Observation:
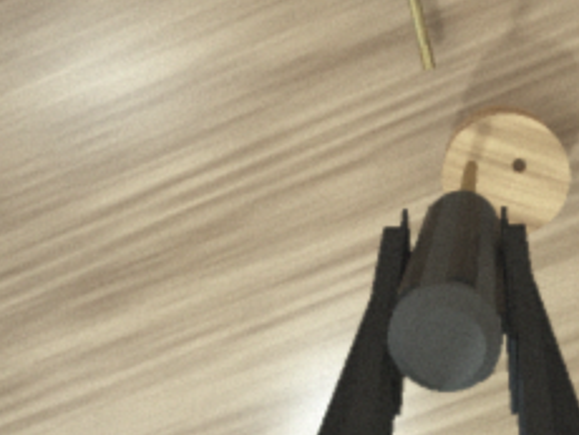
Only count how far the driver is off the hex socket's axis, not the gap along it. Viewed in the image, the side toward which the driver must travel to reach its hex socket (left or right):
Right
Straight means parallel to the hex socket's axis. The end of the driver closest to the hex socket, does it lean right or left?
It leans right.
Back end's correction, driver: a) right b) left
a
